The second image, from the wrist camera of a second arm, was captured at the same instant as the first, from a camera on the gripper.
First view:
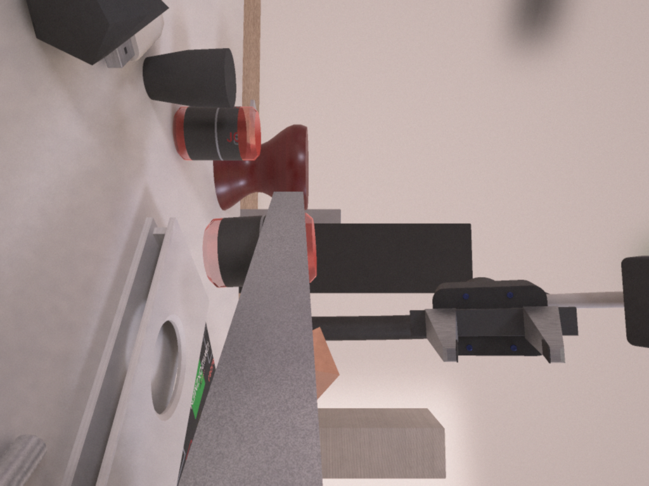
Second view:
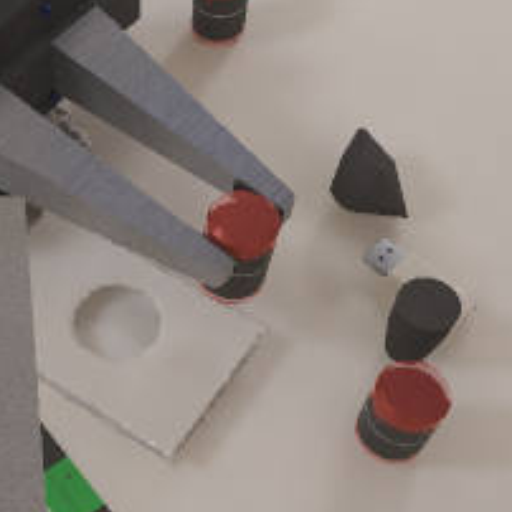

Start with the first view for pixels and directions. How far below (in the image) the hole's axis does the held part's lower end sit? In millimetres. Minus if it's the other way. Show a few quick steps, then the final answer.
Leading end at (211, 253), hole at (170, 366)
Gap along the axis ≈ 15.8 mm
Pushed straight in, it lands at (165, 253)
Its miss has a component of 112.8 px up in the image
Scale that way ≈ 2.87 px/mm
Offset = 112.8 / 2.87 = 39.3 mm
Answer: -39.3
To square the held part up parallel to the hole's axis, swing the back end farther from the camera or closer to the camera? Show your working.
If it were straight, the held part would be seen about 76° from end-on
It's seen about 74° from end-on
Its back end leans 76 - 74 = 2° closer to the camera, so its leading end points farther from the camera
Answer: Farther
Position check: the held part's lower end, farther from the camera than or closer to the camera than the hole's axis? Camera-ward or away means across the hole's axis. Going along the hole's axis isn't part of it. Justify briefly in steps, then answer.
The first view: leading end at (211, 253), hole at (170, 366)
The second view: leading end at (228, 279), hole at (117, 319)
Let g be the gap along the axis, d the offset away from the first view's camera, and s the offset downward in the first view
s ≈ -39.3 mm
In the first view it looks 10.2 mm out along the axis: 0.95 g + 0.31 d + 0.04 s = 10.2
In the second view it looks 12.5 mm out along the axis: 0.51 g - 0.85 d + 0.12 s = 12.5
Solving: g = 15.9 mm, d = -10.7 mm
Answer: Closer
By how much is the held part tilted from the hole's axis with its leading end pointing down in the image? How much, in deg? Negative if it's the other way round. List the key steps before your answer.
Leading end at (211, 253)
30 mm back along its center line: (297, 248)
If it were straight, that would be at (297, 253)
The difference has a component of 4.7 px up in the image
At about 2.86 px/mm, that's 4.7 / 2.86 = 1.6 mm
Its back end leans asin(1.6 / 30) = 3° that way, so its leading end points down in the image
Answer: 3
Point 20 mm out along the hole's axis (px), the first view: (226, 366)
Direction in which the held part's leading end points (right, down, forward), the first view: [-1.00, 0.06, 0.03]
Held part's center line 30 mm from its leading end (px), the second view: (242, 227)
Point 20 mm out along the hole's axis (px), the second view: (116, 290)
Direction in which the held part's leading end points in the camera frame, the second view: [0.00, 0.49, 0.87]
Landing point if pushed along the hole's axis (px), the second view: (225, 303)
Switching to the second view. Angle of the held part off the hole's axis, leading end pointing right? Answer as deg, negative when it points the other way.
-3
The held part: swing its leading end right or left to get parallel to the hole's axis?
Right
